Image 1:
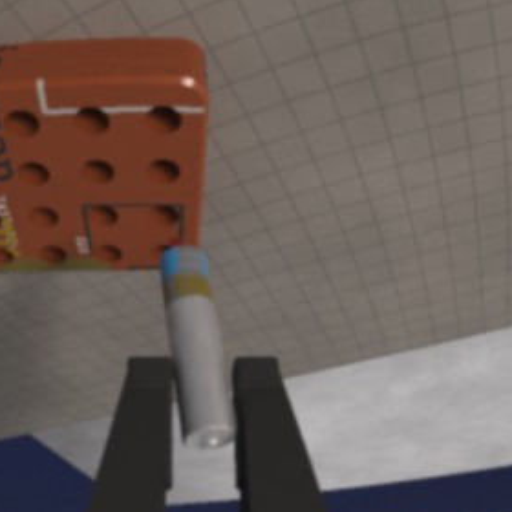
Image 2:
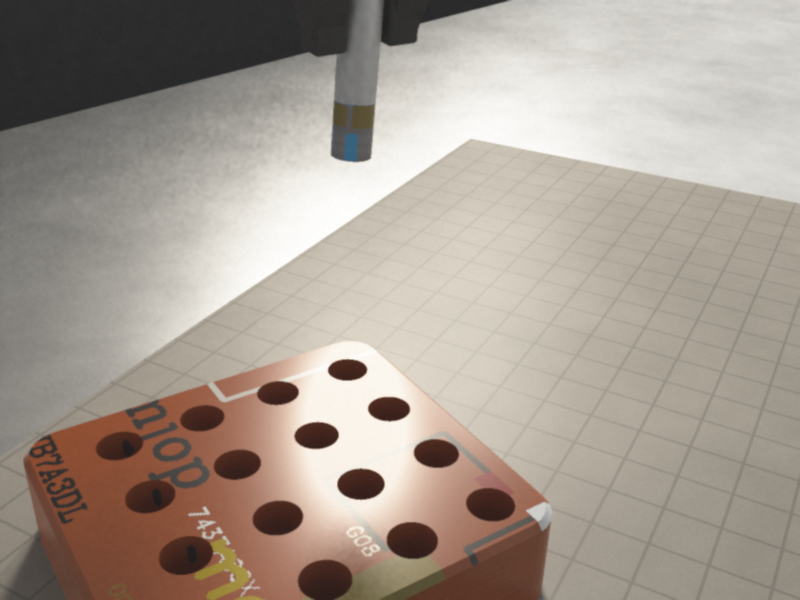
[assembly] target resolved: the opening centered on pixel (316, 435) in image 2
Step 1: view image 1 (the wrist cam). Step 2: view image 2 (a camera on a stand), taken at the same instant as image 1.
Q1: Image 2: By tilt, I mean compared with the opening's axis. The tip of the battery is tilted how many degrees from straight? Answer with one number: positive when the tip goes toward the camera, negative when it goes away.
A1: +6°

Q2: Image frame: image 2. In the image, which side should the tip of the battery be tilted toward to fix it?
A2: Right

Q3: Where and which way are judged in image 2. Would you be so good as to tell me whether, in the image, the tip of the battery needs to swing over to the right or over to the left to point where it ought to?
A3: It needs to swing 4° over to the right.

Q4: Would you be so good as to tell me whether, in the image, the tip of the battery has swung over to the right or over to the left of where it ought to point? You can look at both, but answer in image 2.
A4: It has swung 4° over to the left.

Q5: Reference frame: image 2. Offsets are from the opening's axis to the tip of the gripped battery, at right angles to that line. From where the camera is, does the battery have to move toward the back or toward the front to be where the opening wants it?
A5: front

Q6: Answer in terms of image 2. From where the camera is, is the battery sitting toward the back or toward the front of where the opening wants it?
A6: back

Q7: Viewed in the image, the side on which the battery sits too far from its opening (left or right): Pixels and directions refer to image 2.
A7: Right
